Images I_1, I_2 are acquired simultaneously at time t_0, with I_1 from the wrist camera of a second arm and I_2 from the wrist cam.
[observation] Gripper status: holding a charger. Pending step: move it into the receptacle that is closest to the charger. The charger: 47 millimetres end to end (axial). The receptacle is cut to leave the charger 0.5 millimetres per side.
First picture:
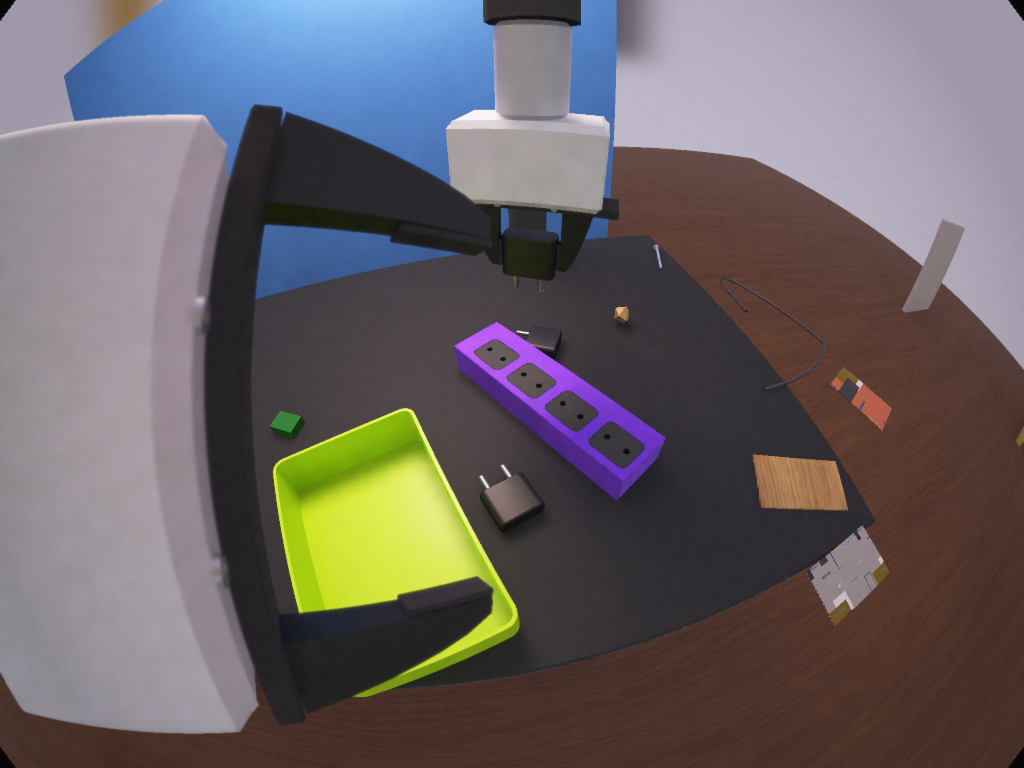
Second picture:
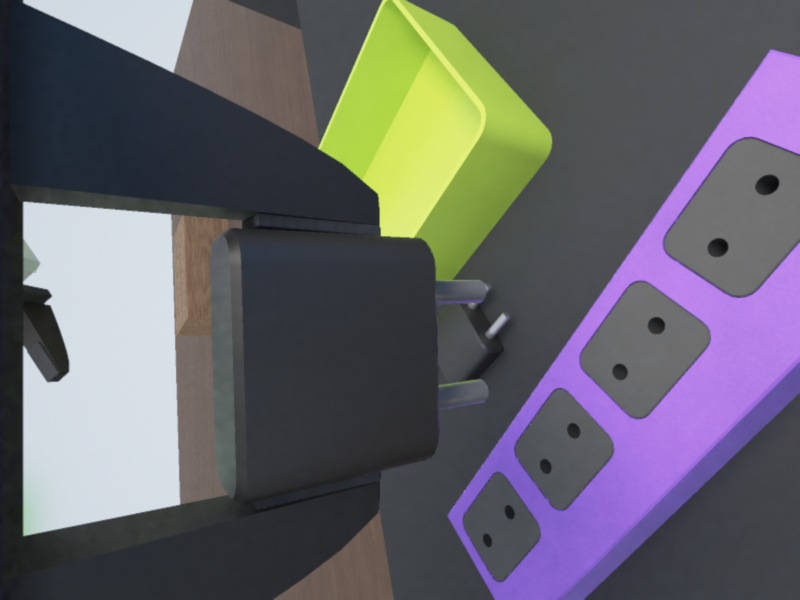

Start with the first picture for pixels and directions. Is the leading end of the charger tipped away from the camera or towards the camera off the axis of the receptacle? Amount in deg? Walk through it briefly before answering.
If it were straight, the charger would be seen about 58° from end-on
It's seen about 54° from end-on
Its back end leans 58 - 54 = 4° towards the camera, so its leading end points away from the camera
=> 4° away
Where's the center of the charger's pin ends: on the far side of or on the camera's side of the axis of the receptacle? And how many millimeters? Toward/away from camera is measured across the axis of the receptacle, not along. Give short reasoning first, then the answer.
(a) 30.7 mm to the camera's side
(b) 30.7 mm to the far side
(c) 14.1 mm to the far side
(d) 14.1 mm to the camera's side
The first picture: leading end at (528, 289), receptacle at (531, 379)
The second picture: leading end at (481, 340), receptacle at (637, 349)
Let g be the gap along the axis, d the offset away from the first picture's camera, and s the offset to the right in the first picture
s ≈ -0.7 mm
In the first picture it looks 67.1 mm out along the axis: 0.7 g + 0.71 d = 67.1
In the second picture it looks 26.9 mm out along the axis: 0.48 g - 0.87 d - 0.09 s = 26.9
Solving: g = 81.5 mm, d = 14.1 mm
=> c
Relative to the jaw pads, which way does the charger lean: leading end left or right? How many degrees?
2° left
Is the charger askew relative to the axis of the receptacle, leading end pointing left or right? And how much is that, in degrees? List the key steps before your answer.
Leading end at (528, 289)
30 mm back along its center line: (529, 255)
If it were straight, that would be at (527, 254)
The difference has a component of 2.7 px right
At about 1.43 px/mm, that's 2.7 / 1.43 = 1.9 mm
Its back end leans asin(1.9 / 30) = 4° that way, so its leading end points left
=> 4° left
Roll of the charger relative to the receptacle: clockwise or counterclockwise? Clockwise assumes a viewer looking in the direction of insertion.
Counterclockwise
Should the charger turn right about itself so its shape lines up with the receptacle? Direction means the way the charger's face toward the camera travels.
No
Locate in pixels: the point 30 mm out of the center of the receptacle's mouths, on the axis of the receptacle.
(530, 353)
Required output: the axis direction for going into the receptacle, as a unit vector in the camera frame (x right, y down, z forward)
[0.05, 0.69, 0.72]
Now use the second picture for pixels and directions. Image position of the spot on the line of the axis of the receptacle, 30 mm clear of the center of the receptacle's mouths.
(579, 350)
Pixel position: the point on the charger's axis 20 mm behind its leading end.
(391, 349)
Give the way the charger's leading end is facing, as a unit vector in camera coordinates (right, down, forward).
[0.84, -0.03, 0.53]
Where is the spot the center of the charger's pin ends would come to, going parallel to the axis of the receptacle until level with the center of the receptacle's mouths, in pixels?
(684, 341)
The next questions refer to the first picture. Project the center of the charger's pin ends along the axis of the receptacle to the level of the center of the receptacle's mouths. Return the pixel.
(530, 368)
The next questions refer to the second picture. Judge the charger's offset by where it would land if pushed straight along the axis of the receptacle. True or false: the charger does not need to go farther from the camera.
False
